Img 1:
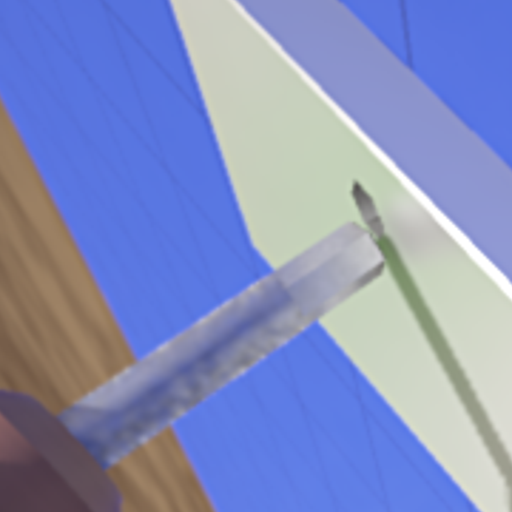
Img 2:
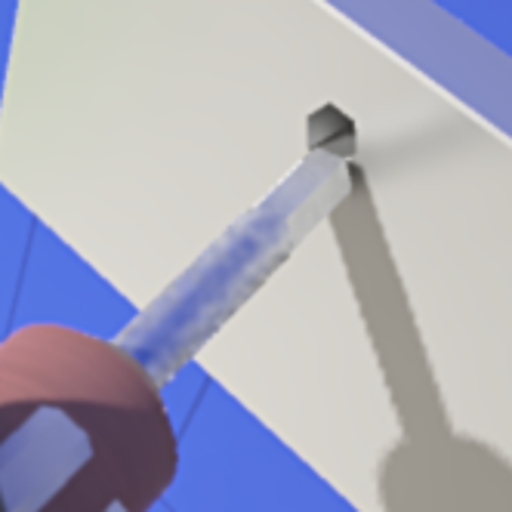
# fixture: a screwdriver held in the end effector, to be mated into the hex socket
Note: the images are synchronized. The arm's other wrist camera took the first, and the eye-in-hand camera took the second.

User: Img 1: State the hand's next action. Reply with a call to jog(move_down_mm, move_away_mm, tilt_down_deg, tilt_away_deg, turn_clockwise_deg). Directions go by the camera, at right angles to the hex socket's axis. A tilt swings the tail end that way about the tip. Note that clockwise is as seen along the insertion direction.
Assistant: jog(-2.8, -0.1, -8, 6, 8)
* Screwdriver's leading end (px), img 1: [368, 246]
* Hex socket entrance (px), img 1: [367, 210]
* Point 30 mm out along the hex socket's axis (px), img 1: [53, 352]
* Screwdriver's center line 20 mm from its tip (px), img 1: [193, 366]
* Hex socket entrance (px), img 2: [330, 135]
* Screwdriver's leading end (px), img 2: [326, 174]
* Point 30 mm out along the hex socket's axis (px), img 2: [78, 289]
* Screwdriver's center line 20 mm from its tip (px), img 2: [196, 304]
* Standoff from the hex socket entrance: 1 mm
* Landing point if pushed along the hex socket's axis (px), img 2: [337, 167]
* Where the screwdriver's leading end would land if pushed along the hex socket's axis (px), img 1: [382, 239]

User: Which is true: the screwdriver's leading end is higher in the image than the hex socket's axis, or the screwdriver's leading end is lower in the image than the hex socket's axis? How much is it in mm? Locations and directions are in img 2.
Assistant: 3 mm lower

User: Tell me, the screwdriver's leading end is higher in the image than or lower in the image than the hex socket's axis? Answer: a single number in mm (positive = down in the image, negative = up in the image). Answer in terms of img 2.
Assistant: 3
